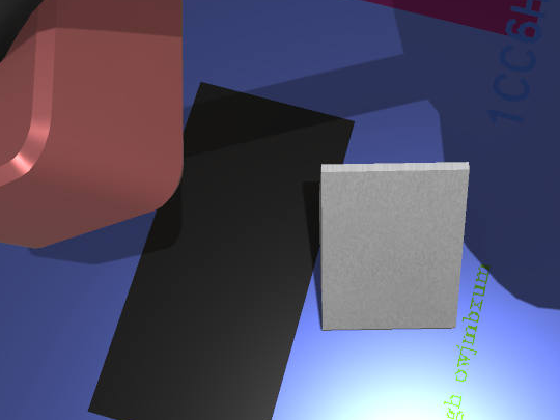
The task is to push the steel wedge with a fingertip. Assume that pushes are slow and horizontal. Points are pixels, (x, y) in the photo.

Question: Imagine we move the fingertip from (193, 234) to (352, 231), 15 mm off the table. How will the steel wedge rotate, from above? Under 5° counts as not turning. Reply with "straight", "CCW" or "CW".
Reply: straight
